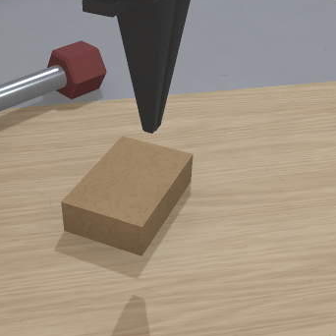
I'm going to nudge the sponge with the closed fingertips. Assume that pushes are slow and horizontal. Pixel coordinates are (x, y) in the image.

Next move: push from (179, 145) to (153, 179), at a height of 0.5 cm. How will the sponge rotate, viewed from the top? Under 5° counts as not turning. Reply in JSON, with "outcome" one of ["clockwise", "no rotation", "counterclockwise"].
{"outcome": "no rotation"}
